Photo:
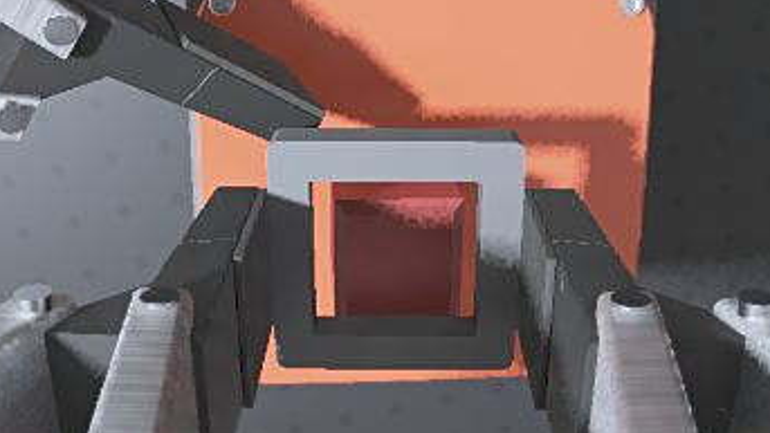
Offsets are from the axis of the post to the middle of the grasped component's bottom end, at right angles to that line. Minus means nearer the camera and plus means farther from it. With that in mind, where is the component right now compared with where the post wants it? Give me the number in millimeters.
-5 mm

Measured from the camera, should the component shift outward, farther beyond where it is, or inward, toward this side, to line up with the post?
Outward

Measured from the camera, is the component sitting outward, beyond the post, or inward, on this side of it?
Inward

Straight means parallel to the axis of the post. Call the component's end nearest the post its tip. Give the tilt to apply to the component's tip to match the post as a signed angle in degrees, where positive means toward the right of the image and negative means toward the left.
-6°

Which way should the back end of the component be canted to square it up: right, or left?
It should be canted right.

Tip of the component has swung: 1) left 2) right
2
